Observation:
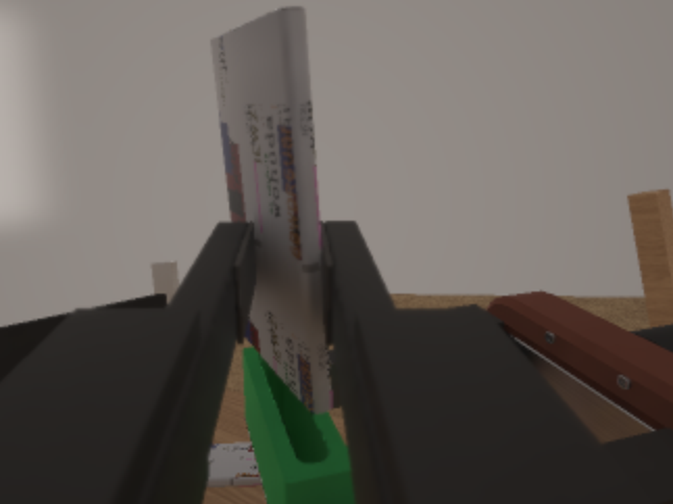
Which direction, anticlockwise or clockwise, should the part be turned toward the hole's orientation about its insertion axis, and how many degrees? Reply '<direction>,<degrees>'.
clockwise,12
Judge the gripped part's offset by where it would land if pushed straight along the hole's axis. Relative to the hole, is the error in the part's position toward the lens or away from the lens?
Away from the lens
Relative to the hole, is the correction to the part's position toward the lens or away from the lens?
Toward the lens
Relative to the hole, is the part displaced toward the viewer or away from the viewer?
Away from the viewer
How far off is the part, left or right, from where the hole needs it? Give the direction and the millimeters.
1.9 mm left
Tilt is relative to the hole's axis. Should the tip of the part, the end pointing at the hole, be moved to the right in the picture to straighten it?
No
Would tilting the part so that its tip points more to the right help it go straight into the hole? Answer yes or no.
no
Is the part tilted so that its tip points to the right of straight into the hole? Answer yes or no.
yes
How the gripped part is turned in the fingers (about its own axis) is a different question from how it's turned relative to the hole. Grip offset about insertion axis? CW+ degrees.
-28°
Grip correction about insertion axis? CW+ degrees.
+28°
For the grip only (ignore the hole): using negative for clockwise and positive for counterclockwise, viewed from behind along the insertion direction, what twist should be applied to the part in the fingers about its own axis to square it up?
-28°
